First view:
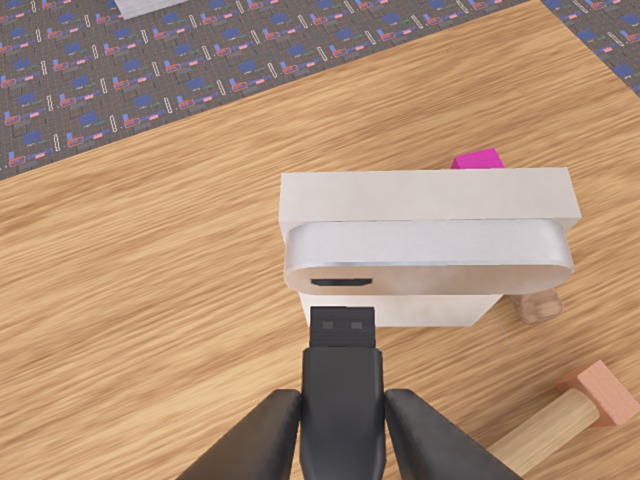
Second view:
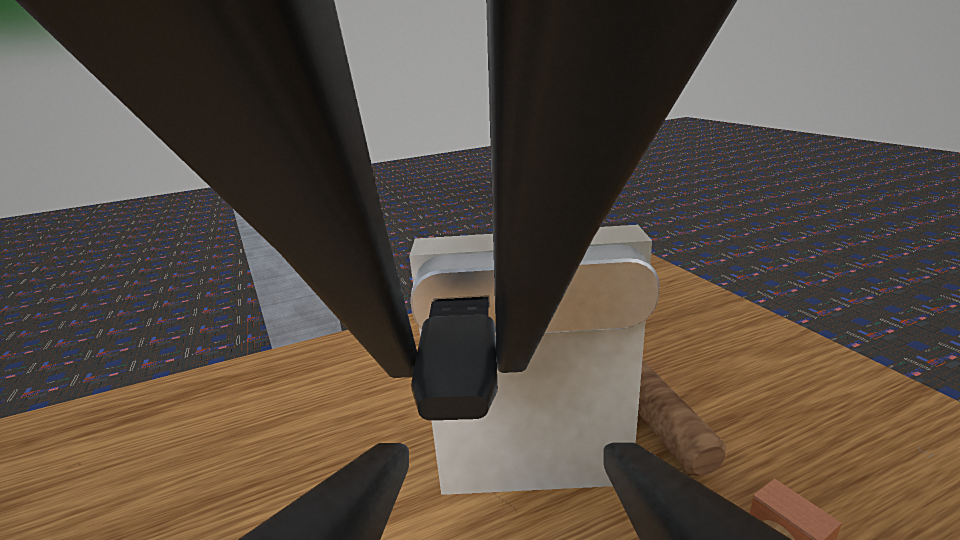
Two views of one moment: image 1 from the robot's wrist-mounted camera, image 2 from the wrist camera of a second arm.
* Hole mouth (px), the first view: [341, 282]
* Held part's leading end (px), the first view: [342, 308]
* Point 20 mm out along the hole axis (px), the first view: [342, 369]
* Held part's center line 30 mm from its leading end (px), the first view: [342, 459]
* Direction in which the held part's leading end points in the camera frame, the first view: [0.02, -0.91, 0.40]
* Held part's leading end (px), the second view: [460, 307]
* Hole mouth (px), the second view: [462, 305]
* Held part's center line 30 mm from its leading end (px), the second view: [454, 386]
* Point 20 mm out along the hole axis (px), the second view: [459, 347]
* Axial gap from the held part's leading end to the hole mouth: 8 mm
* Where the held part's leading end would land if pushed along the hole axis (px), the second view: [461, 294]
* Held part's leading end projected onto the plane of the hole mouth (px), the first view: [341, 276]
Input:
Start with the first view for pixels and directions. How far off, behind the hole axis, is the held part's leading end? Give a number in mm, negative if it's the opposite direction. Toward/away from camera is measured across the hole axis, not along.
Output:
-4
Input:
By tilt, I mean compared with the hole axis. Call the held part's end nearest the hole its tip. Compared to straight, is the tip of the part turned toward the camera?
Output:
Yes
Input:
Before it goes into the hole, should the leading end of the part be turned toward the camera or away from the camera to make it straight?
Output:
away
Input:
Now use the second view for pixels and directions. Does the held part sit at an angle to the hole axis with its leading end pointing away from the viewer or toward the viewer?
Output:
Toward
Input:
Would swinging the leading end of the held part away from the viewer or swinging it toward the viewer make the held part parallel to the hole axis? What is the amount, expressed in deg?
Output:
Away, 2°
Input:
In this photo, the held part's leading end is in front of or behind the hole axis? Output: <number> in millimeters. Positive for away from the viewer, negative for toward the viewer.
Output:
-4
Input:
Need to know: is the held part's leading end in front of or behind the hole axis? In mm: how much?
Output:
In front, 4 mm
